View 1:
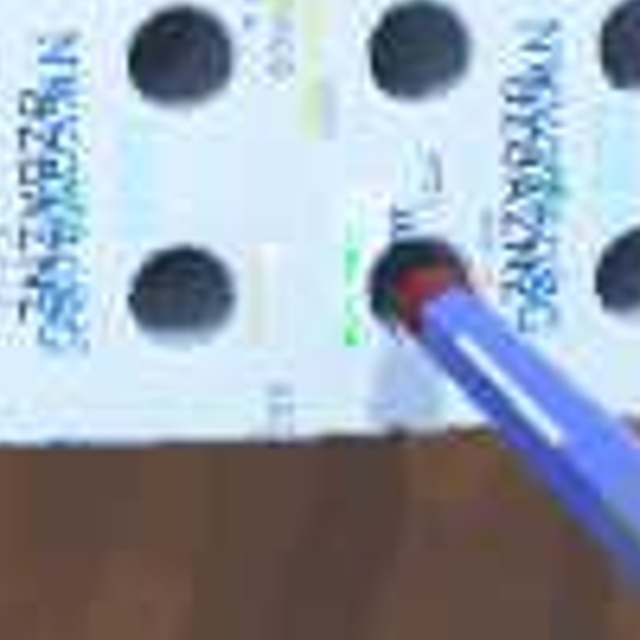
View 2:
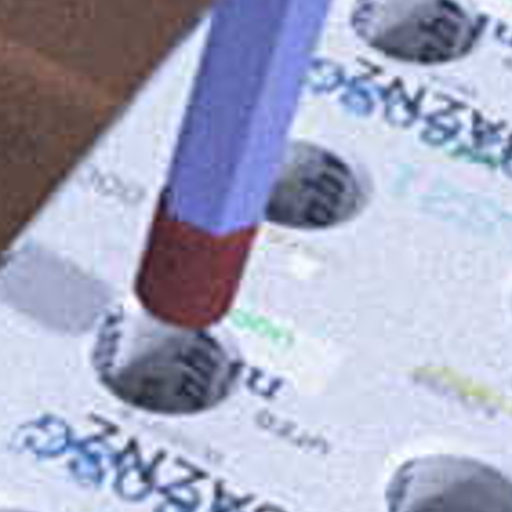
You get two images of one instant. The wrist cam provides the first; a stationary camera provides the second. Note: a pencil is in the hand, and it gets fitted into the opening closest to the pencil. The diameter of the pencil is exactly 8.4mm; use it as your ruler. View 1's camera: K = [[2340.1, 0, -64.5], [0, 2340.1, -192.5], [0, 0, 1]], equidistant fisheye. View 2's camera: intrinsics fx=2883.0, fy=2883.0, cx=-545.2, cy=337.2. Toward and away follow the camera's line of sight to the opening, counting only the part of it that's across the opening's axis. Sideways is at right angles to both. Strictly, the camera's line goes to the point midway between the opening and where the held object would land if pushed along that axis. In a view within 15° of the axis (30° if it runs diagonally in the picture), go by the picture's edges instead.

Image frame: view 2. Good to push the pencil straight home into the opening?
Yes. It's lined up and straight, so guide it straight in.

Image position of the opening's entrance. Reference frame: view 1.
(419, 292)

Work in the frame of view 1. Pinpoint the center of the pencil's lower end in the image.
(431, 302)

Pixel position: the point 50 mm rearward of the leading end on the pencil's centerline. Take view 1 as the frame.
(543, 413)

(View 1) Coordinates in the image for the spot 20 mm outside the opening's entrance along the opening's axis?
(458, 329)

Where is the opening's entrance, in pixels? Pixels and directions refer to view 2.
(162, 354)

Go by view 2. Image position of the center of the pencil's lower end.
(180, 300)

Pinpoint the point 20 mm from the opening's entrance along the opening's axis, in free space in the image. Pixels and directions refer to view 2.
(213, 187)

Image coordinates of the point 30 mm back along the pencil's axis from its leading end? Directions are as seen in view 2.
(264, 29)

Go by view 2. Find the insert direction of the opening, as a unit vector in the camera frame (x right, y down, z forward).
[-0.02, 0.67, 0.74]

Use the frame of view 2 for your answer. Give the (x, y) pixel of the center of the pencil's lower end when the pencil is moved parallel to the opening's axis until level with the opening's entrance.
(163, 355)

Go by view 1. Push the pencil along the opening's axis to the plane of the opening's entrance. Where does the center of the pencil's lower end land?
(419, 290)
